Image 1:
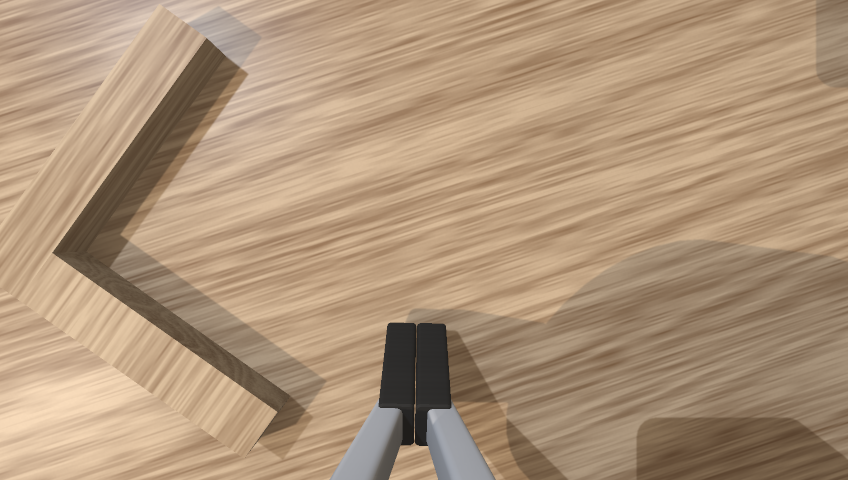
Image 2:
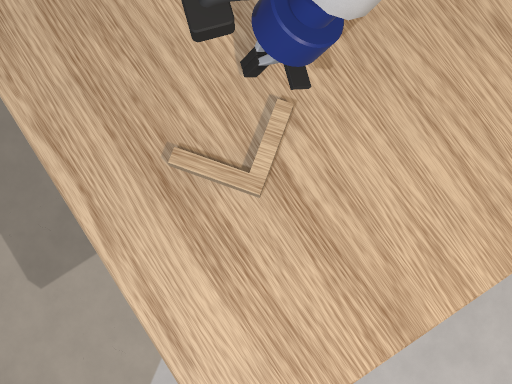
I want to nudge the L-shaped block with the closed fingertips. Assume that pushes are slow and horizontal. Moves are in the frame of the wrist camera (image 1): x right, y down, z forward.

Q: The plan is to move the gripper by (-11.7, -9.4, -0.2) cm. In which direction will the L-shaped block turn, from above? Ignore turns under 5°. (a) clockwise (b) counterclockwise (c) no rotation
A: b

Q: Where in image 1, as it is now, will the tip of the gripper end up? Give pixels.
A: (55, 54)

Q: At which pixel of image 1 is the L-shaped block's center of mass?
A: (131, 245)

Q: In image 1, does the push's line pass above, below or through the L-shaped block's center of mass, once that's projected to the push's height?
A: Above it
